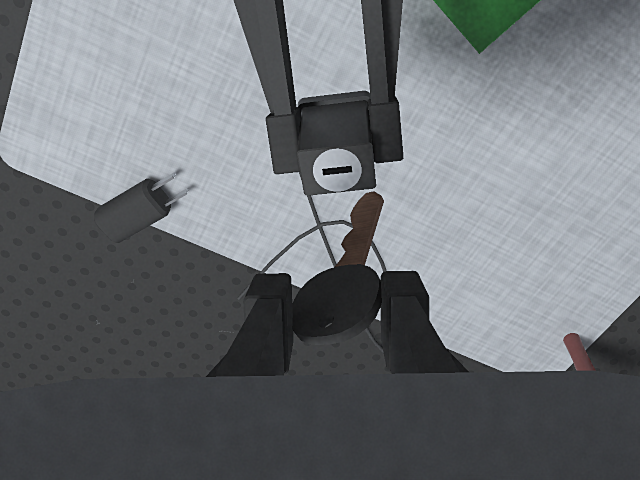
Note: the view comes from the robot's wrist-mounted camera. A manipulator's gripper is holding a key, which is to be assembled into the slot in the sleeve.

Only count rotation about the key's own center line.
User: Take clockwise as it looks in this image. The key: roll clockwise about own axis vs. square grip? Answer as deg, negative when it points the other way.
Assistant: -24
